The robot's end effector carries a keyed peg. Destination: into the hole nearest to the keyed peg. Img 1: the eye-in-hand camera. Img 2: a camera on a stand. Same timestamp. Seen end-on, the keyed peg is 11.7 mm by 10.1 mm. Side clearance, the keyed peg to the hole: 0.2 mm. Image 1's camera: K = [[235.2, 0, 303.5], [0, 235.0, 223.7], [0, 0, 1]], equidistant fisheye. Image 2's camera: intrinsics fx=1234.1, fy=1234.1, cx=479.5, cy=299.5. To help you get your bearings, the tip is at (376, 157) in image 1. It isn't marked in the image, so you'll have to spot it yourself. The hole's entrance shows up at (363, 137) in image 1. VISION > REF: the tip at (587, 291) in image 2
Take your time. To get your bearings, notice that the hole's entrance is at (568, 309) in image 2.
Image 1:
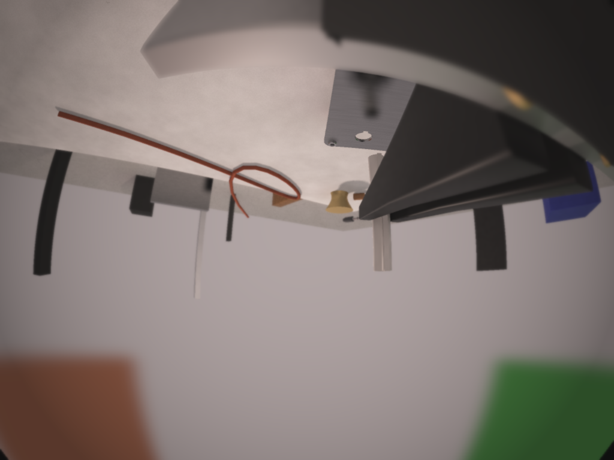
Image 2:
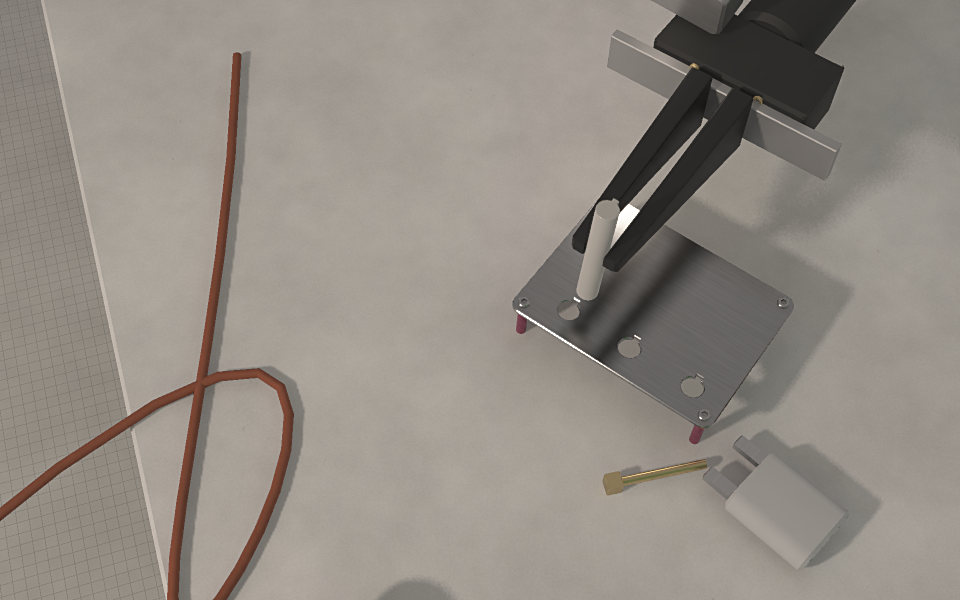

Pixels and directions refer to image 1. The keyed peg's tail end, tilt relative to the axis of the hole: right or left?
right
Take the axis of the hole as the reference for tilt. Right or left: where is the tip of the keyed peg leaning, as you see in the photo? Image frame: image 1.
left
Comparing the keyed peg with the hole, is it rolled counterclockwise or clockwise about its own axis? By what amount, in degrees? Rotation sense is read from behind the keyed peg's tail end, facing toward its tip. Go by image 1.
0 degrees
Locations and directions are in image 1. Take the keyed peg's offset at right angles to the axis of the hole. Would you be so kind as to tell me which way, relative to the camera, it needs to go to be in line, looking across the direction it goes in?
Away from the camera
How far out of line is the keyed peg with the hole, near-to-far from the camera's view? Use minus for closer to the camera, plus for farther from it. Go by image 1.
-2.6 mm
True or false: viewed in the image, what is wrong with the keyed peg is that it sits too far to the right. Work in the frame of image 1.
True
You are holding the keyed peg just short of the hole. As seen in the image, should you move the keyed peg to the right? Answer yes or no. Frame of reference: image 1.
No
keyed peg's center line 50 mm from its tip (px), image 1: (382, 242)
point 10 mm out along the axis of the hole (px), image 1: (364, 151)
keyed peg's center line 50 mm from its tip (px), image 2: (602, 230)
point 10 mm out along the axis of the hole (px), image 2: (570, 298)
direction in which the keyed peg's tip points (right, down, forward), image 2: [-0.06, 0.51, 0.86]
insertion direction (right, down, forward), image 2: [-0.03, 0.53, 0.85]
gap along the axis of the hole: 16.4 mm
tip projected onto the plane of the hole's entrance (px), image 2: (583, 309)
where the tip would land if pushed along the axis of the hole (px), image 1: (374, 134)
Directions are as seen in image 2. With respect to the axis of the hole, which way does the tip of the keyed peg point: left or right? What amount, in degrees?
left, 2 degrees
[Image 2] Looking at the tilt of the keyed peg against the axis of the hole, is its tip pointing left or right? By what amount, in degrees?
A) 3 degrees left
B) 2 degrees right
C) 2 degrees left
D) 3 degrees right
C
